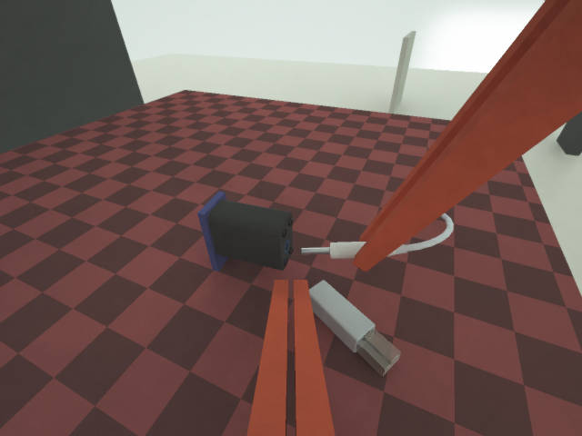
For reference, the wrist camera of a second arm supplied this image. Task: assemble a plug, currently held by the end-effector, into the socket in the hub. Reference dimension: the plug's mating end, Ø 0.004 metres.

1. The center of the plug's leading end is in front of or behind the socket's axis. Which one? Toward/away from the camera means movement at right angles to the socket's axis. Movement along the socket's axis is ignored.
Behind
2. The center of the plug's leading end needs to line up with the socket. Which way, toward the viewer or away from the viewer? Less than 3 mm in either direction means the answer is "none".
Toward
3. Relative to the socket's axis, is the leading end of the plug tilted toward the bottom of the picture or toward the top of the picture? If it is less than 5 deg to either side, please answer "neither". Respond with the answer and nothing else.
Down
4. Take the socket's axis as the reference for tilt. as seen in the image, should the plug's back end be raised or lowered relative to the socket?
it should be lowered.
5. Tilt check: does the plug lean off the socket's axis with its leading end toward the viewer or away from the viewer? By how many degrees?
3.6 deg away
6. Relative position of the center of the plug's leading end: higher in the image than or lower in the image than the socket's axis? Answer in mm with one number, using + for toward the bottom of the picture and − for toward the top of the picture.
+0.8
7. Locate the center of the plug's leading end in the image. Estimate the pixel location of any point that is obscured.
(301, 251)
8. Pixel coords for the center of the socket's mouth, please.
(286, 246)
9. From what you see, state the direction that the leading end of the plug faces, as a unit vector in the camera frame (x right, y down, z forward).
[-0.96, 0.06, 0.29]
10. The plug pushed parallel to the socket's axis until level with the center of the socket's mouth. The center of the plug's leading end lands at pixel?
(291, 249)
